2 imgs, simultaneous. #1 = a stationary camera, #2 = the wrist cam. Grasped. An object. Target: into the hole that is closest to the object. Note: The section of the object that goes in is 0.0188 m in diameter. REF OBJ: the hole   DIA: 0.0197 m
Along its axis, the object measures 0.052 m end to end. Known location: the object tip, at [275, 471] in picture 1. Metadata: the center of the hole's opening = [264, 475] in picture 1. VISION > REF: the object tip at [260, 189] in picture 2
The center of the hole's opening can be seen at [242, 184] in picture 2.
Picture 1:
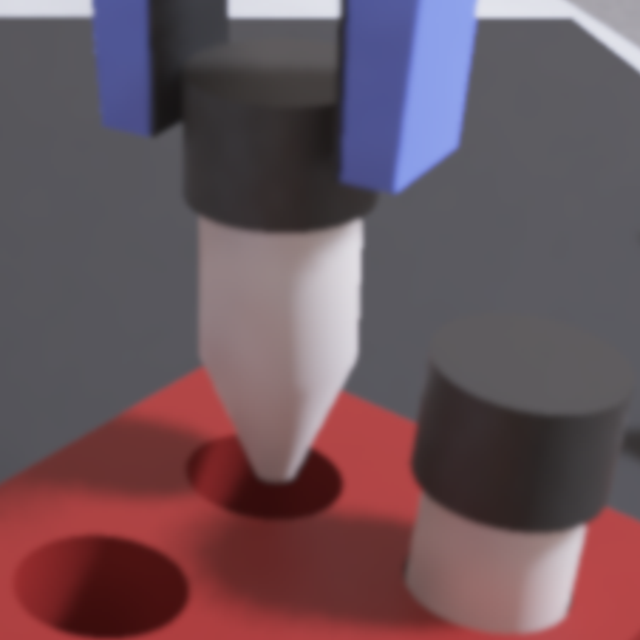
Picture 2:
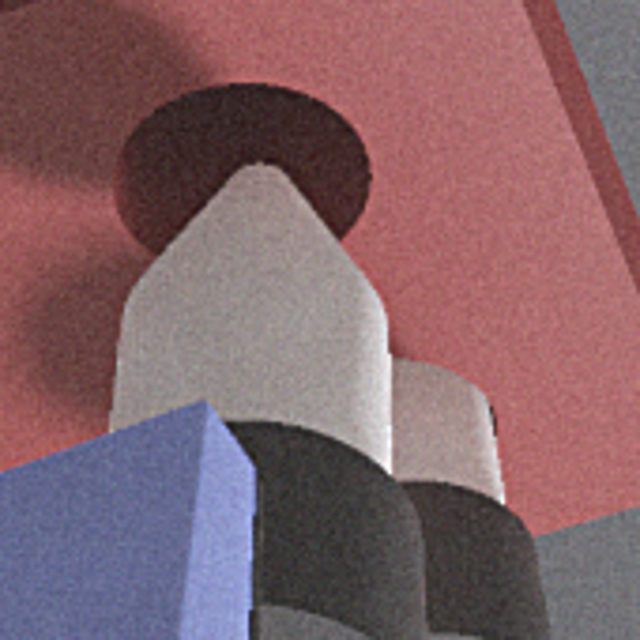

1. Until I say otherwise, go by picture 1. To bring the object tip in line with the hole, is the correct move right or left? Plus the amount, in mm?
left, 1.2 mm

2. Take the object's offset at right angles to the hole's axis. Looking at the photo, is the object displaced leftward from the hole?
No

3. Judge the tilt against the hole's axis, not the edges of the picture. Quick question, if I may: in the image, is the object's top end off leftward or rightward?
It is off 6° leftward.

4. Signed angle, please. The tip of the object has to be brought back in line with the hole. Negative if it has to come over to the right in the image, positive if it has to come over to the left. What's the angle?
6°

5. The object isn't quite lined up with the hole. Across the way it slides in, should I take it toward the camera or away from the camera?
toward

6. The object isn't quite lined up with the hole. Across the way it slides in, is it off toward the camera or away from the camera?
away
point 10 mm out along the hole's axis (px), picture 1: [274, 405]
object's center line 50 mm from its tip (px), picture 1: [282, 90]
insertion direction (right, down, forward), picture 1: [-0.11, 0.89, 0.45]
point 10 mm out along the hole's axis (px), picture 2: [248, 274]
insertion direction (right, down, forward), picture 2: [-0.07, -0.69, 0.72]
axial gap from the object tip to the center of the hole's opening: 0.4 mm
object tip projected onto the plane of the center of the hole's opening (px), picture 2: [260, 185]
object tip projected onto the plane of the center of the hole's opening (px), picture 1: [274, 473]
